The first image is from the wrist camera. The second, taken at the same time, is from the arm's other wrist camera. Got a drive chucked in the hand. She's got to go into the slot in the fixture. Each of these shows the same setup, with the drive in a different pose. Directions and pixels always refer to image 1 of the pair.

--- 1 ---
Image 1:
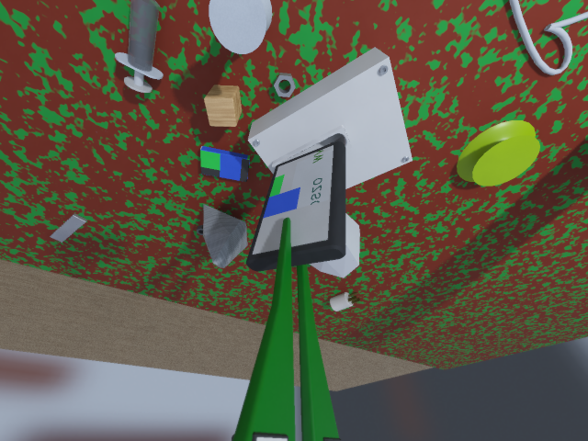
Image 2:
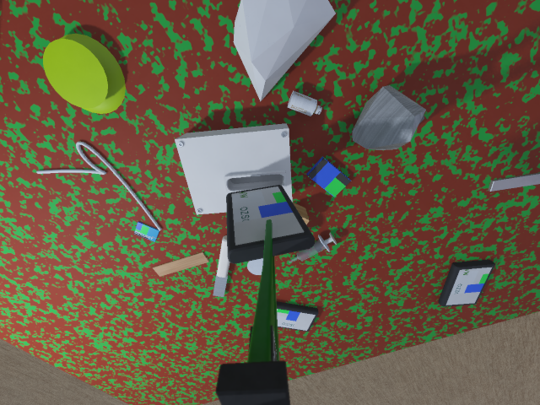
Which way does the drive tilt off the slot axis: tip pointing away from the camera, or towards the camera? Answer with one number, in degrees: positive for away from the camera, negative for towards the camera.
-4

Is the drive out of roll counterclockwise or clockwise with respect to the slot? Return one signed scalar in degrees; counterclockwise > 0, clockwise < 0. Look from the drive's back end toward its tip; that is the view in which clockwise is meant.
0

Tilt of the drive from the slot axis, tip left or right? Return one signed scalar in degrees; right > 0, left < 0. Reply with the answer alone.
10

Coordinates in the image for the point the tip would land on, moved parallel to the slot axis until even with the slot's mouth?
[307, 150]

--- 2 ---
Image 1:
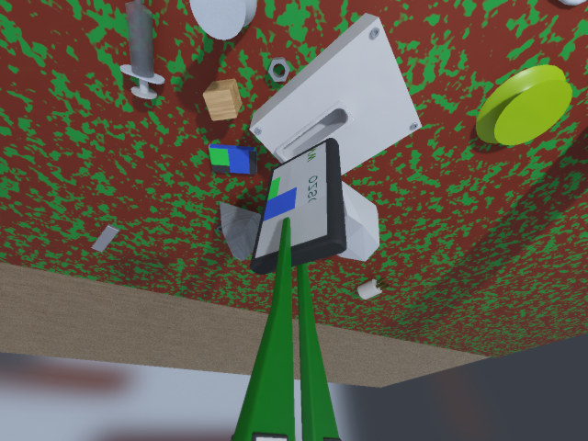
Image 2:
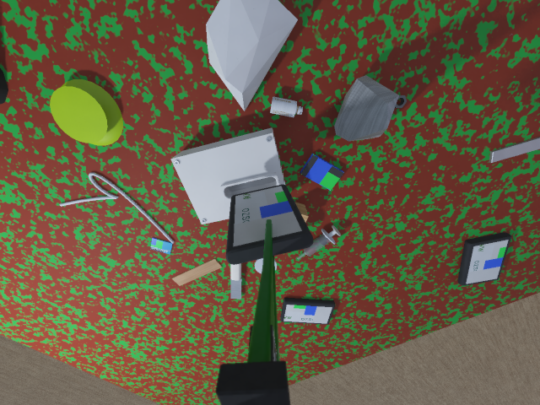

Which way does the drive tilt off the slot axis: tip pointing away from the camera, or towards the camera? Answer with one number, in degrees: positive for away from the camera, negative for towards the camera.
-4

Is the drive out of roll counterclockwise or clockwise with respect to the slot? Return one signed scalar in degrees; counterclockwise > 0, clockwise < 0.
-3

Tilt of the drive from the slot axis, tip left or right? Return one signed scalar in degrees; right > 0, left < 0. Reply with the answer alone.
6

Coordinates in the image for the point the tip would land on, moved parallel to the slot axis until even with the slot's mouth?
[301, 145]

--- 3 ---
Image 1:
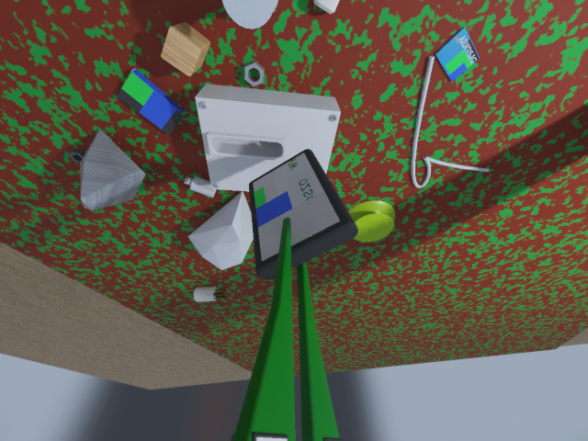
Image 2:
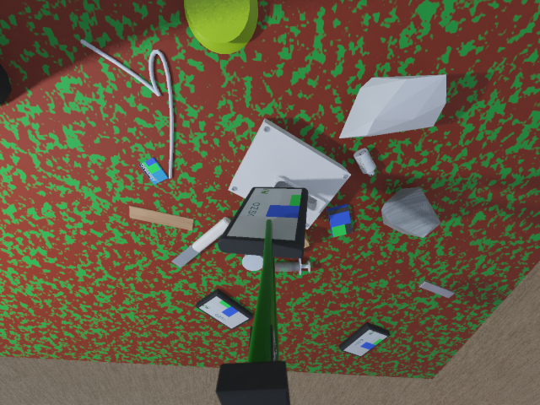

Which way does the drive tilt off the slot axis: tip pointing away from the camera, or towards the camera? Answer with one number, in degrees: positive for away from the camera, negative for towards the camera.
6

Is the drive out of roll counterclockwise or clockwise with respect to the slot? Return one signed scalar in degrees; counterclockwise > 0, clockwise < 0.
33

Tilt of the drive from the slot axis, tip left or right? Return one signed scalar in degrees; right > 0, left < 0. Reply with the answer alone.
-9

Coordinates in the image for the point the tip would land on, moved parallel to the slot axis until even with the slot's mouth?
[281, 154]

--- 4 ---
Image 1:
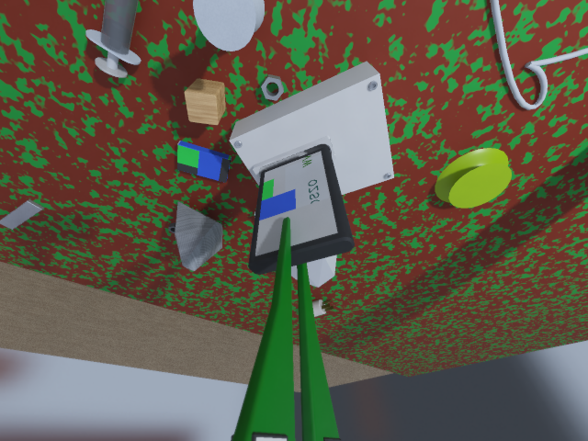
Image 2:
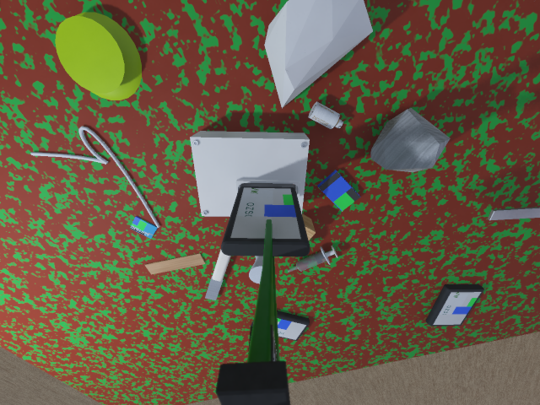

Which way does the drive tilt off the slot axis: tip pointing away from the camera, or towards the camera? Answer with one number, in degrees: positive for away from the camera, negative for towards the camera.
0

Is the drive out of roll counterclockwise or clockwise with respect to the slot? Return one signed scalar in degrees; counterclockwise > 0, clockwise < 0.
0

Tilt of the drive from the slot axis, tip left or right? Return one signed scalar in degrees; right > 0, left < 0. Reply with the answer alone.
0

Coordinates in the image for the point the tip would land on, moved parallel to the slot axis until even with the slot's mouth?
[294, 163]

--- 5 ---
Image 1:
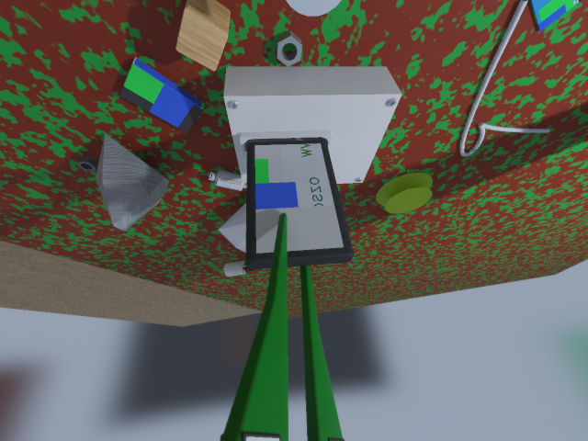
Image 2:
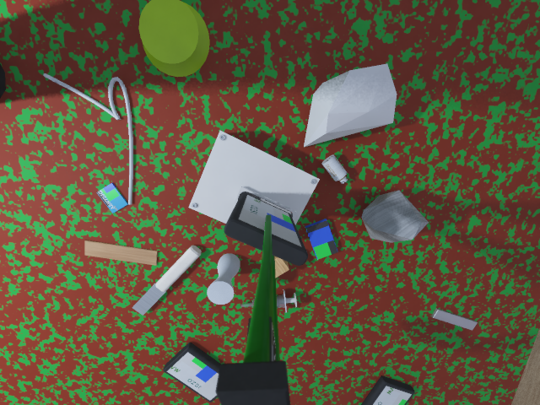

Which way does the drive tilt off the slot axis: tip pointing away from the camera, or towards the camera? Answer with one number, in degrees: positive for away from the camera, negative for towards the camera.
0

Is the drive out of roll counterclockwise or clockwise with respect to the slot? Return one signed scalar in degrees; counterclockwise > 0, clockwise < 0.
0

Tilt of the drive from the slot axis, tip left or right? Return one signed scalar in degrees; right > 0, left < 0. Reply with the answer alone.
0

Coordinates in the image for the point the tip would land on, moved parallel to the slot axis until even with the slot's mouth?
[287, 146]
